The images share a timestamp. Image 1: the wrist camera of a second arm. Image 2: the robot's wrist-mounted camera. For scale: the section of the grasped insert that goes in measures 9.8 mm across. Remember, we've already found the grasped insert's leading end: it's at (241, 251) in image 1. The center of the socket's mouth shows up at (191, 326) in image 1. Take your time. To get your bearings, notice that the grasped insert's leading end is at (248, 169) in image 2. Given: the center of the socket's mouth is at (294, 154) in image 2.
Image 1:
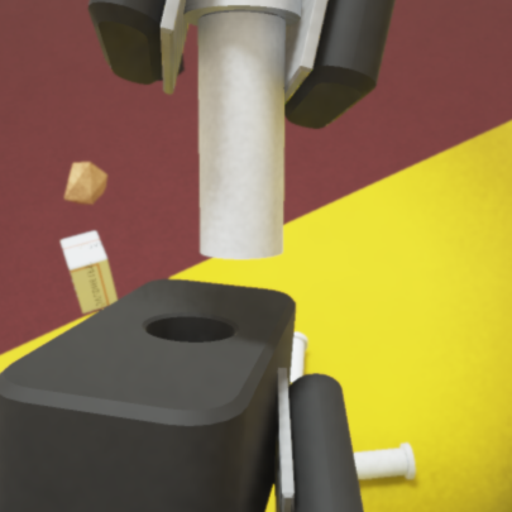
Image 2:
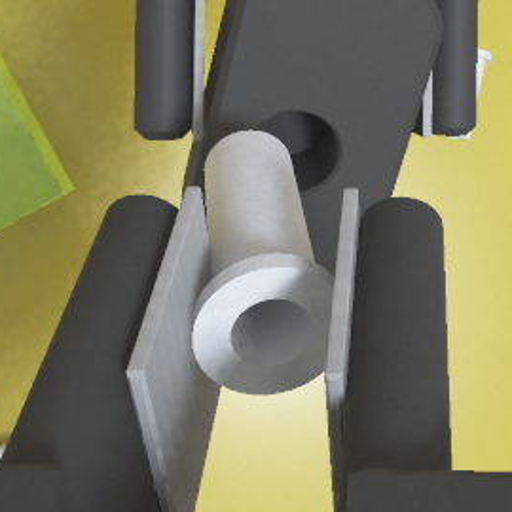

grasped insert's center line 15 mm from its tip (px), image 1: (241, 122)
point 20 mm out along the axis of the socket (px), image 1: (198, 168)
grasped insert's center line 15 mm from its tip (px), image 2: (259, 244)
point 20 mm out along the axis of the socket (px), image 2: (304, 241)
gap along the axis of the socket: 10.8 mm
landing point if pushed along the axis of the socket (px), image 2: (247, 127)
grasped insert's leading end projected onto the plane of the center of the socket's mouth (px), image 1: (236, 338)

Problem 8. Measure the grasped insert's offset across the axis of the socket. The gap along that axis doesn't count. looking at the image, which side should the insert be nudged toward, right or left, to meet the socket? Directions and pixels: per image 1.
left

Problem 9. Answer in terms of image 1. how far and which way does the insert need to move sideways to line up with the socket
5.7 mm left

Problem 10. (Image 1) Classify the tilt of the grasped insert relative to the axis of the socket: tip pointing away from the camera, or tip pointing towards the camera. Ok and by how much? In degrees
1.1° towards

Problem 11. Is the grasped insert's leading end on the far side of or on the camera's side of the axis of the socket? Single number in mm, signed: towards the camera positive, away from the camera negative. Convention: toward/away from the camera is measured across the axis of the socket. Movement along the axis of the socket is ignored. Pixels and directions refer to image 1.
4.0

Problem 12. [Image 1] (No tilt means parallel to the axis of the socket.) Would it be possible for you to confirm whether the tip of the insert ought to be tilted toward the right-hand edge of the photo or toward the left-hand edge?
It ought to be tilted toward the left-hand edge.

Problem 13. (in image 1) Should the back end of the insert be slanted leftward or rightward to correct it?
It should be slanted rightward.
